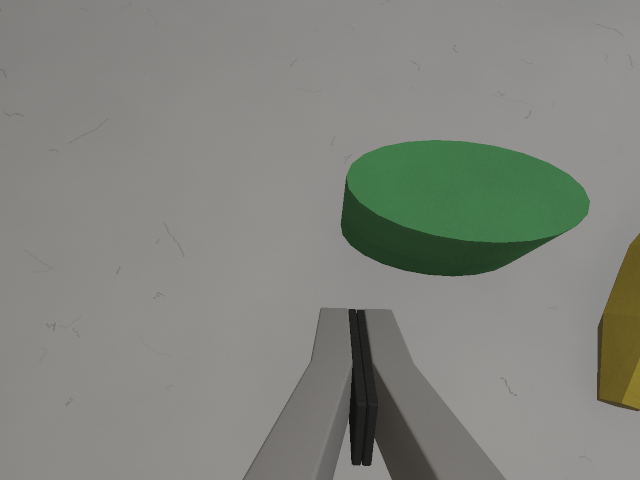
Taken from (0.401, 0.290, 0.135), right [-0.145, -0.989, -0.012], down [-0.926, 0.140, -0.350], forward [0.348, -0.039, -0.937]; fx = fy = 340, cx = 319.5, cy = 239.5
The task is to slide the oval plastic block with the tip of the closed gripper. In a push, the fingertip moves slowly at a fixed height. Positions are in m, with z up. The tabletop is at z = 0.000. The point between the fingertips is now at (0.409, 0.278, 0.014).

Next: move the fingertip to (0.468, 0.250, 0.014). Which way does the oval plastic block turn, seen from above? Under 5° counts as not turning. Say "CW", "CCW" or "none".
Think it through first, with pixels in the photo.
The push goes from (354, 335) to (396, 175).
In the photo, it goes mostly up.
The center of mass is at (444, 214). Projected to the push's height, it's at (439, 220).
The push's line passes left of the center of mass.
Pushing up, left of the center of mass, turns it clockwise.
Answer: CW
